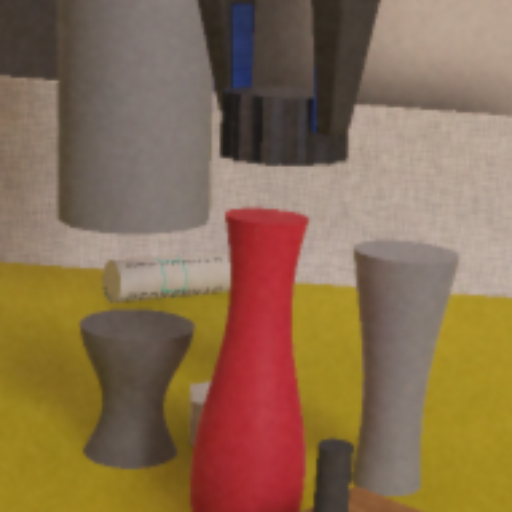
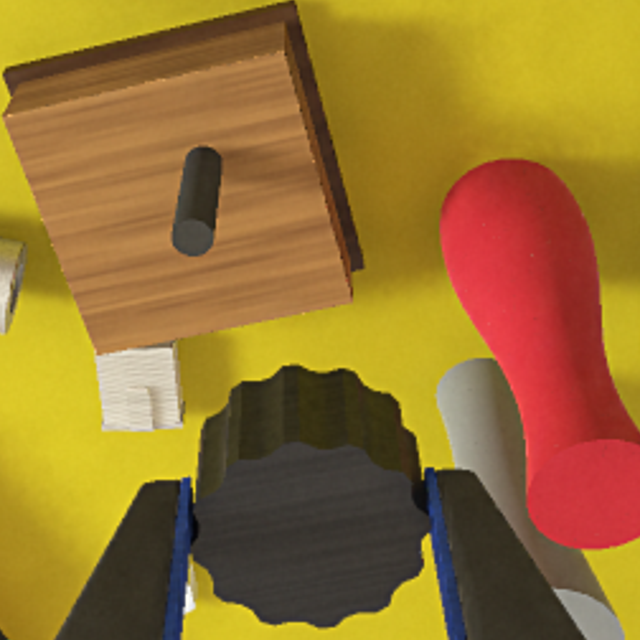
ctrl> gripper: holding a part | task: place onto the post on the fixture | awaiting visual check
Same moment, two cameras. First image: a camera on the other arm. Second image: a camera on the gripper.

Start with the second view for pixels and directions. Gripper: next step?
Swing the part's rear end 2.4° farther from the camera, pivoting on its leading end. Move the part 22.4 mm left and 7.7 mm farther from the camera. Then slide it straight on.
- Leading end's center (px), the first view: (283, 157)
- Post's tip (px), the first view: (335, 445)
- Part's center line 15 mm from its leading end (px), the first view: (285, 98)
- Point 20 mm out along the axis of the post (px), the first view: (342, 368)
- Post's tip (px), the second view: (192, 238)
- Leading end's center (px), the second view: (307, 455)
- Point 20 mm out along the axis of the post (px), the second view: (184, 294)
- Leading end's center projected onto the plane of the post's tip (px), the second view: (302, 213)
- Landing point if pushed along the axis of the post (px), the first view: (264, 419)
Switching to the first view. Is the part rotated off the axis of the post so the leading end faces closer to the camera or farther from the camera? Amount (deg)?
Farther, 0.9°
